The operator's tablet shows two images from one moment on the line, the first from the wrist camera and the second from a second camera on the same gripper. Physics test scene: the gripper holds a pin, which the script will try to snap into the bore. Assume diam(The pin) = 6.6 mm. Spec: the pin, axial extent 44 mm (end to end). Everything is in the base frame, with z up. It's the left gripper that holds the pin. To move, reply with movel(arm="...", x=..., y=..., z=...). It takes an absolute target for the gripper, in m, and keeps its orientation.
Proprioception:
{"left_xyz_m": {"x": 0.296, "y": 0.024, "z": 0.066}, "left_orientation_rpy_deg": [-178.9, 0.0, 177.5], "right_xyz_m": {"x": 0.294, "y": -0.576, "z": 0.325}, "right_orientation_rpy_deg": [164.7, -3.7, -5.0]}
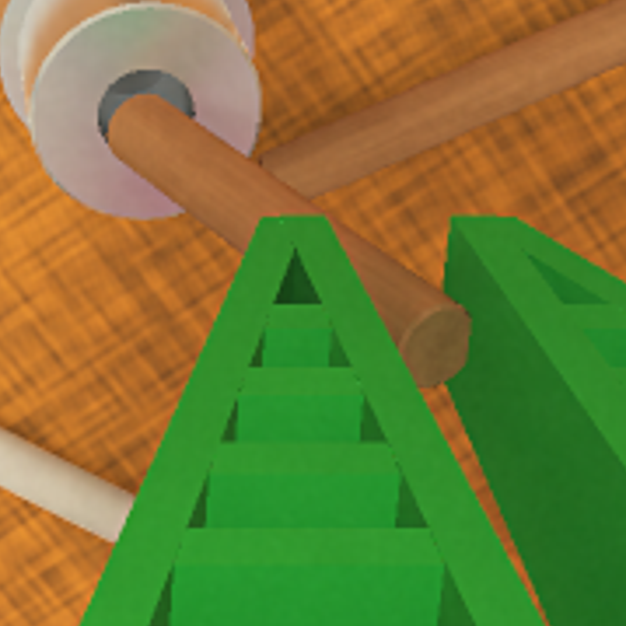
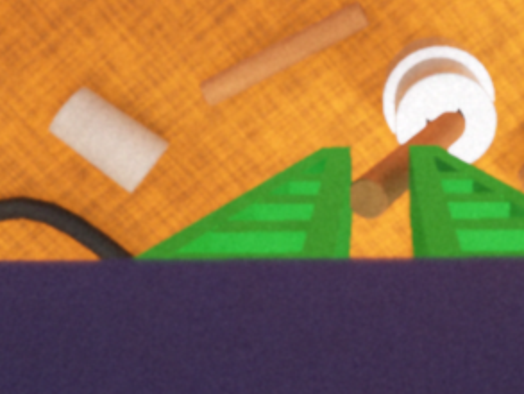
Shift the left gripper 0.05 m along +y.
movel(arm="left", x=0.296, y=0.074, z=0.066)
